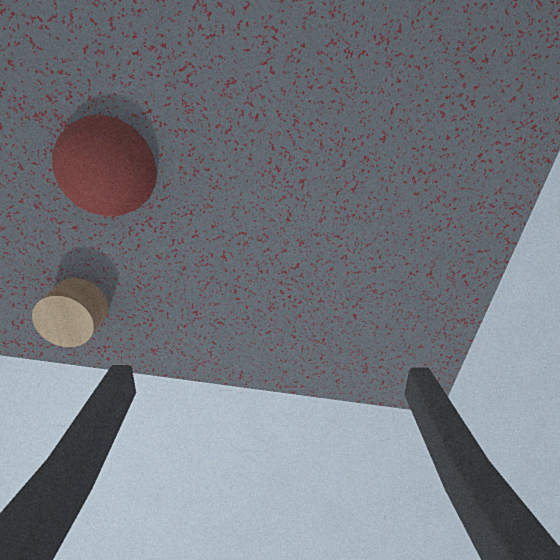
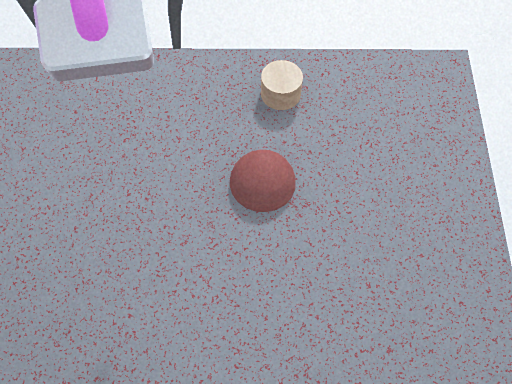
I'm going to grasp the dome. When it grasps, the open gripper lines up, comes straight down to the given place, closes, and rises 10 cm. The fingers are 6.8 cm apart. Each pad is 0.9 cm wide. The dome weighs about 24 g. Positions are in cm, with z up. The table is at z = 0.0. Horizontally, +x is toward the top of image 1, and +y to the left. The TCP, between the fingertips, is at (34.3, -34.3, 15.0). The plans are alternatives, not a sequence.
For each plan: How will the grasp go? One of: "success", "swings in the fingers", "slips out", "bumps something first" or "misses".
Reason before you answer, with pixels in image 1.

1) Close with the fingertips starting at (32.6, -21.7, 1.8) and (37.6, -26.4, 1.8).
Open fingertips: (47, 252) and (115, 160)
Their height above the table: 1.8 cm
Way in: a finger hits the dome at (105, 156).
Answer: bumps something first

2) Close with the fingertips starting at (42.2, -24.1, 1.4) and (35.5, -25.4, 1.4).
Open fingertips: (51, 56) and (106, 198)
Their height above the table: 1.4 cm
Way in: a finger hits the dome at (102, 202).
Answer: bumps something first
